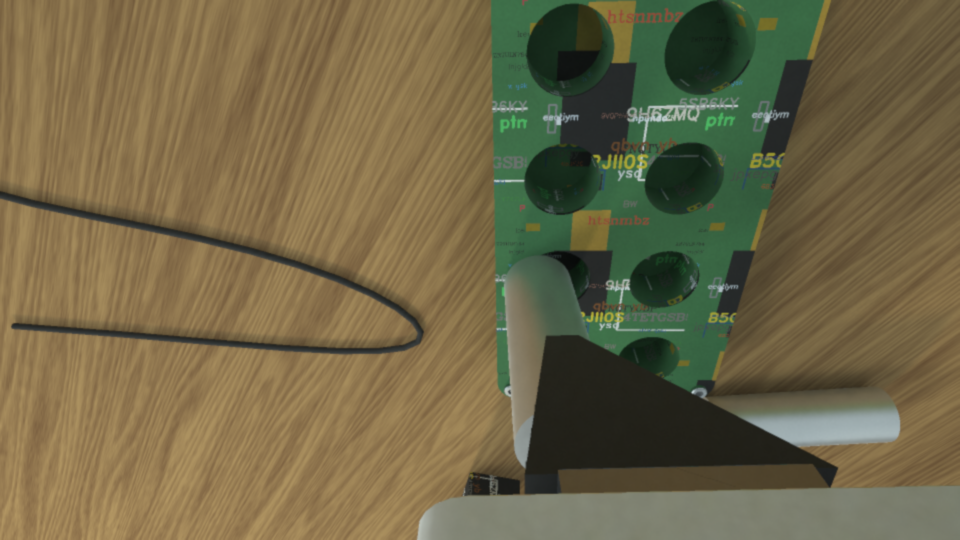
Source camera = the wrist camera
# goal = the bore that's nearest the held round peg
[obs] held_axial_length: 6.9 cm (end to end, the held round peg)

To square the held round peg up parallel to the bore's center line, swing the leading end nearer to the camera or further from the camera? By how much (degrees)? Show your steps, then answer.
If it were straight, the held round peg would be seen about 34° from end-on
It's seen about 30° from end-on
Its rear end leans 34 - 30 = 4° nearer to the camera, so its leading end points further from the camera
Answer: 4° nearer
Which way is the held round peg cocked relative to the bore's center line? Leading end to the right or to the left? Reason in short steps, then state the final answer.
Leading end at (537, 285)
20 mm back along its center line: (543, 318)
If it were straight, that would be at (540, 323)
The difference has a component of 3.5 px to the right
At about 3.39 px/mm, that's 3.5 / 3.39 = 1.0 mm
Its rear end leans asin(1.0 / 20) = 3° that way, so its leading end points to the left
Answer: left
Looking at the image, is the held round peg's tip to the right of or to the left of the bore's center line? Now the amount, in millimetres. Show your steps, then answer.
Leading end at (537, 285), bore at (556, 280)
Gap along the axis ≈ 1.3 mm
Pushed straight in, it lands at (537, 283)
Its miss has a component of 19.4 px to the left
Scale that way ≈ 3.03 px/mm
Offset = 19.4 / 3.03 = 6.4 mm
Answer: 6.4 mm left
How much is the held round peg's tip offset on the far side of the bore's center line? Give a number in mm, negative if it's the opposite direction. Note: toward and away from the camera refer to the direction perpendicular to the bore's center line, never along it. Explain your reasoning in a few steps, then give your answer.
Leading end at (537, 285), bore at (556, 280)
Gap along the axis ≈ 1.3 mm
Pushed straight in, it lands at (537, 283)
Its miss has a component of 0.9 px further from the camera
Scale that way ≈ 2.49 px/mm
Offset = 0.9 / 2.49 = 0.4 mm
Answer: 0.4
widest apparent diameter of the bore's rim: 68 px
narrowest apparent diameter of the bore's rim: 56 px
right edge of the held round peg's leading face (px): (570, 280)
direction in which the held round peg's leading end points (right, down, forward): [0.00, -0.45, 0.89]
